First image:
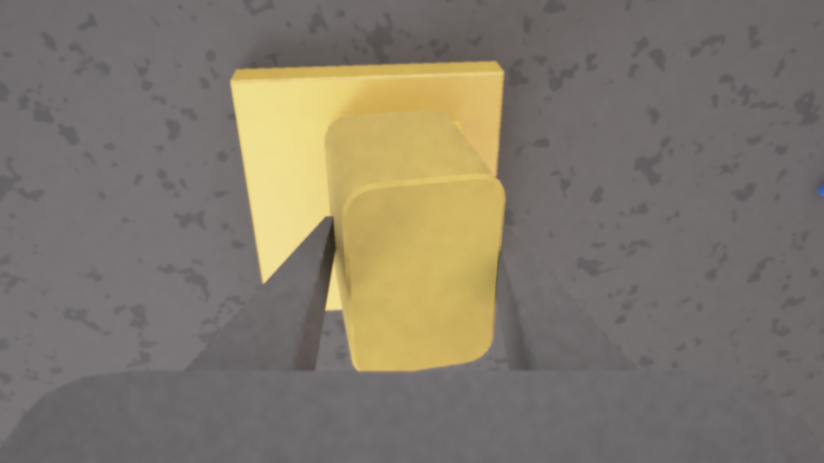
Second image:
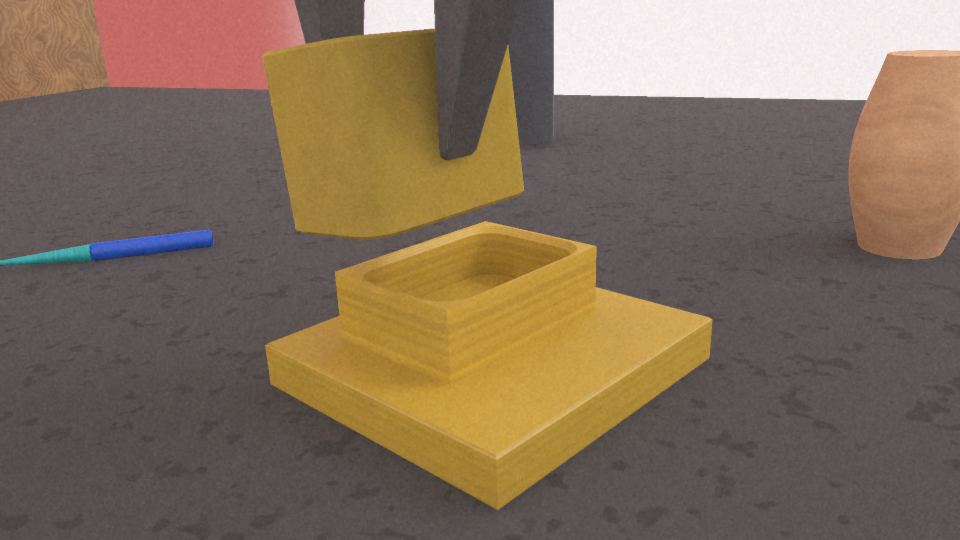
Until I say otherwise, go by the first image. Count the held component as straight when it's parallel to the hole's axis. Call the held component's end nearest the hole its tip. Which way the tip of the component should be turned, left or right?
It should be turned to the right.
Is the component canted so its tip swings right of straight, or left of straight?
Left
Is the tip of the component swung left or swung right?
It's swung left.
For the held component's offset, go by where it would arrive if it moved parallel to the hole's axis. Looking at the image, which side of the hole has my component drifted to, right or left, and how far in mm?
Left, 1.2 mm
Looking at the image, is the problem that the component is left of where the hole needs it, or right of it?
It's left of it.
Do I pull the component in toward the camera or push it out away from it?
Push it out away from the camera, 24.7 mm.
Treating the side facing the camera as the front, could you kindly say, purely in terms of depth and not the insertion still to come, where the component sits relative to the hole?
In front of it
